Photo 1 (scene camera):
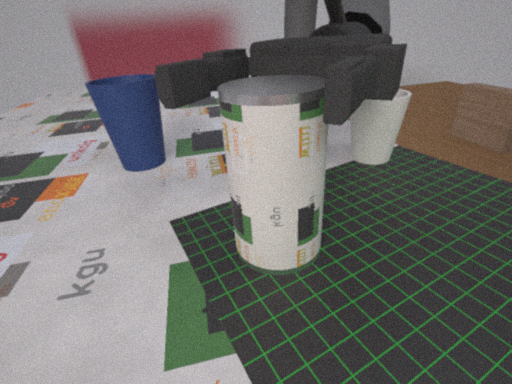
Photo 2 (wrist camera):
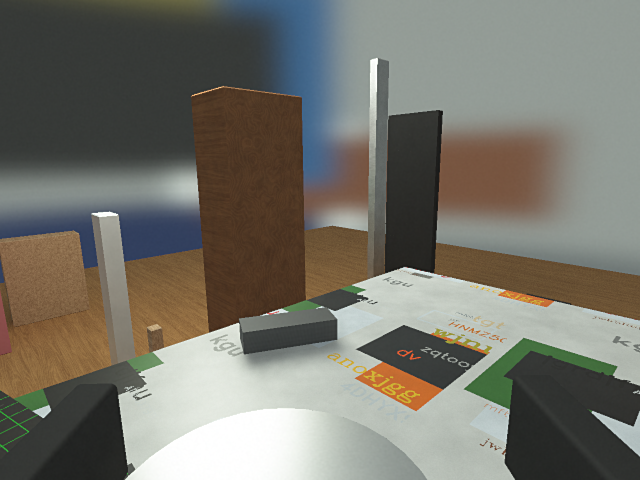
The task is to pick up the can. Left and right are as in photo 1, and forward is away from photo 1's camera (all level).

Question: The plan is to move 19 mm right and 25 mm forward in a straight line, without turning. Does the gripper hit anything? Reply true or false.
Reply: false
